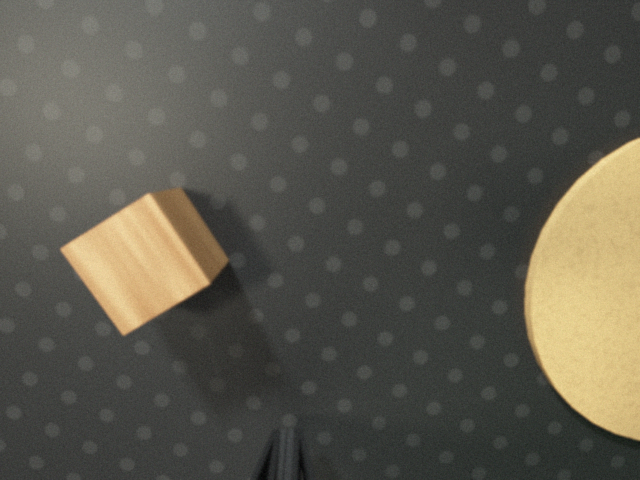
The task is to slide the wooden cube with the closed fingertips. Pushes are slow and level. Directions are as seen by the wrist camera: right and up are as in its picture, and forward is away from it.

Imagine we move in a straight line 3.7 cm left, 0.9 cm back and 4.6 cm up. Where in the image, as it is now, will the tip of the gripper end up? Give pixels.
[154, 295]

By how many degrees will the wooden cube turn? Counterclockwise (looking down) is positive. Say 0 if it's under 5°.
-28
